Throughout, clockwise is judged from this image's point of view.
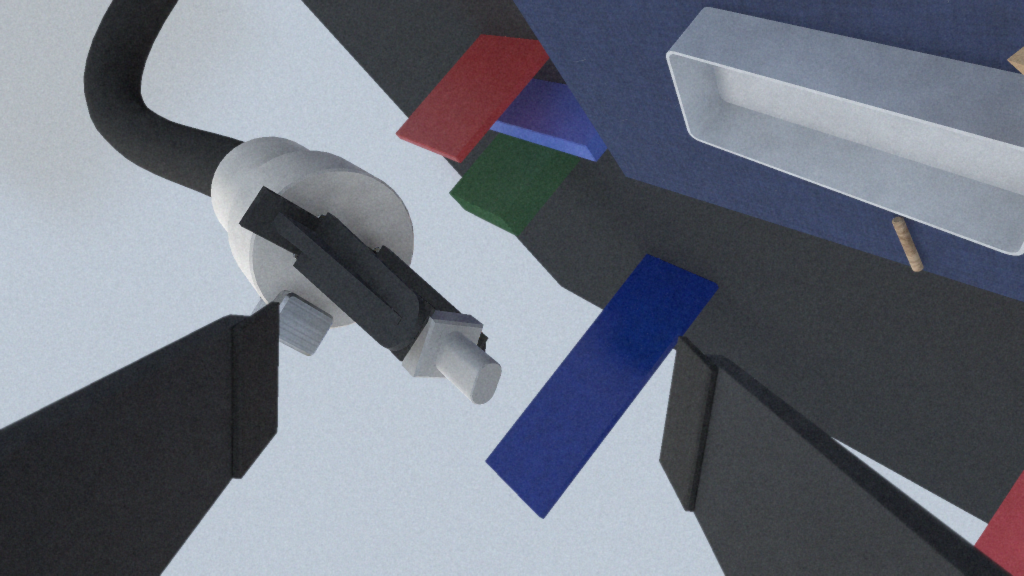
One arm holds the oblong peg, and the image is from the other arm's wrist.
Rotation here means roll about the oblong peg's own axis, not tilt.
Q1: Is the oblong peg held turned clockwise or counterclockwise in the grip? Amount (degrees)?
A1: 18° counterclockwise
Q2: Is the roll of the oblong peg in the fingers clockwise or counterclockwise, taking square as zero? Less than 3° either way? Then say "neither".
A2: Counterclockwise
